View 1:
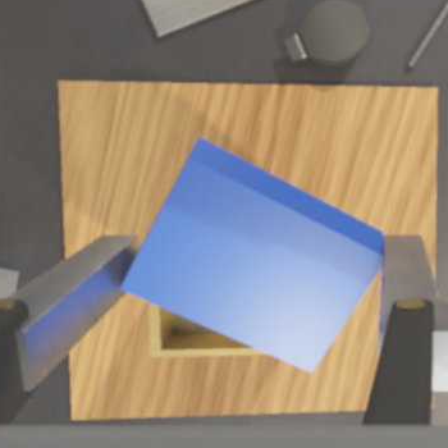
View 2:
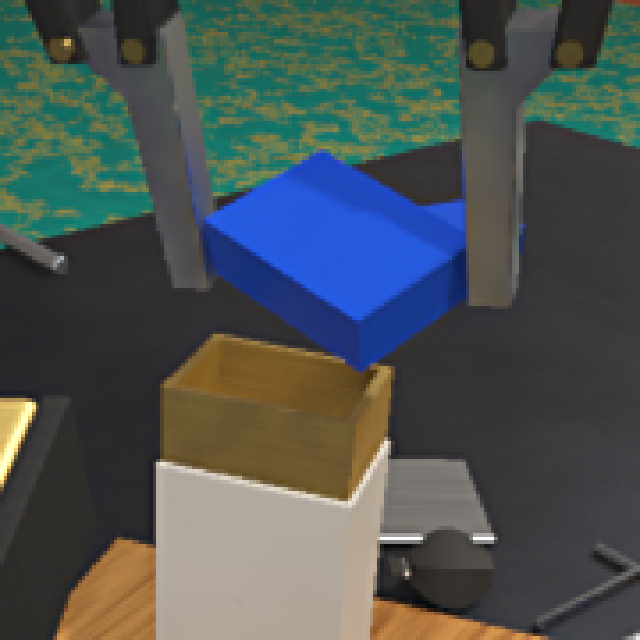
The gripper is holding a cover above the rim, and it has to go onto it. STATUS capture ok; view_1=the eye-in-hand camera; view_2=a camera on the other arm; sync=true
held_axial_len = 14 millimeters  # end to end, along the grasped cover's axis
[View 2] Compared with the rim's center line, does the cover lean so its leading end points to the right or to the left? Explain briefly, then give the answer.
Leading end at (341, 281)
10 mm back along its center line: (339, 243)
If it were straight, that would be at (345, 235)
The difference has a component of 5.5 px to the left
At about 4.9 px/mm, that's 5.5 / 4.9 = 1.1 mm
Its back end leans asin(1.1 / 10) = 6° that way, so its leading end points to the right
=> right

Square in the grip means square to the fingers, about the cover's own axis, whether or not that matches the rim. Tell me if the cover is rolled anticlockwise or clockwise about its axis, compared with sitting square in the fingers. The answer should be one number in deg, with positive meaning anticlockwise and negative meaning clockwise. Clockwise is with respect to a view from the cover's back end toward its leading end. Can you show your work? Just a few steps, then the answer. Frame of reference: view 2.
Across its leading end, its midline runs from (283, 320) to (397, 244)
Square in the fingers, that would run from (321, 334) to (360, 232)
So it's rolled about 32° clockwise
=> -32

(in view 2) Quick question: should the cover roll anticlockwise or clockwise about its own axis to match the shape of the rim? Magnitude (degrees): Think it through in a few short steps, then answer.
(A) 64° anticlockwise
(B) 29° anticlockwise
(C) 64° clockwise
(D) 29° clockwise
Across its leading end, its midline runs from (283, 320) to (397, 244)
Matched to the rim, that would run from (317, 333) to (364, 233)
So it's rolled about 29° clockwise
=> B

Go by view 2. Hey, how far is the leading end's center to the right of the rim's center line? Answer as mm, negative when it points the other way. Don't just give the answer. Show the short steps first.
Leading end at (341, 281), rim at (280, 376)
Gap along the axis ≈ 16.9 mm
Pushed straight on, it lands at (336, 355)
Its miss has a component of 53.8 px to the right
Scale that way ≈ 4.74 px/mm
Offset = 53.8 / 4.74 = 11.4 mm
=> +11.4

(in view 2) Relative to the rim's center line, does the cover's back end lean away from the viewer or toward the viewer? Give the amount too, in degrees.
19° toward

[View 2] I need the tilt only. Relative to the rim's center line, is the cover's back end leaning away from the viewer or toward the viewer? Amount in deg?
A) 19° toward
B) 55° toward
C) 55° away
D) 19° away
A

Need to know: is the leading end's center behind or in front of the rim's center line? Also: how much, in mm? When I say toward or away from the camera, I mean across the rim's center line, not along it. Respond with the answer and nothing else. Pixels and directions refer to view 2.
12.5 mm behind

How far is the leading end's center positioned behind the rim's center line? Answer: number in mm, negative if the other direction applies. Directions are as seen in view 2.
+12.5
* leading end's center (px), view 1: (259, 245)
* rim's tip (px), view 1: (233, 298)
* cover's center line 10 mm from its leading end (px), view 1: (256, 265)
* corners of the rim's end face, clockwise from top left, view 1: (147, 241), (316, 240), (316, 353), (150, 357)
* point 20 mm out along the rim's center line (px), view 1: (225, 314)
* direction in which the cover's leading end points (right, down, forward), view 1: [-0.10, -0.44, 0.89]
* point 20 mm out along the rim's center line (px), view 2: (285, 286)
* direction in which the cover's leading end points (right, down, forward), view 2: [0.04, 0.66, 0.75]
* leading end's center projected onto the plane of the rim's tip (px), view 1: (263, 237)

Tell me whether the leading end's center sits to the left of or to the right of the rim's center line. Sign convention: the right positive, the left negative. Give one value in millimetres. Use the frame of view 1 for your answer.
+7.5

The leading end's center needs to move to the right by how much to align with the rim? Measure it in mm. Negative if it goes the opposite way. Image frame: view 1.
-7.5

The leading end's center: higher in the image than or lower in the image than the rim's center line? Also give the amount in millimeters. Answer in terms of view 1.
15.1 mm higher

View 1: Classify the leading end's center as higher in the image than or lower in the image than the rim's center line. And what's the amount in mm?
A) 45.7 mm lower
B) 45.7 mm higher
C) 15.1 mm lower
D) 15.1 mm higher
D

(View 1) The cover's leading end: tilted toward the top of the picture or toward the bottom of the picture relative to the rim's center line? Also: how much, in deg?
20° up

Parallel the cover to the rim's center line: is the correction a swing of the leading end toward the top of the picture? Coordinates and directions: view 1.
no
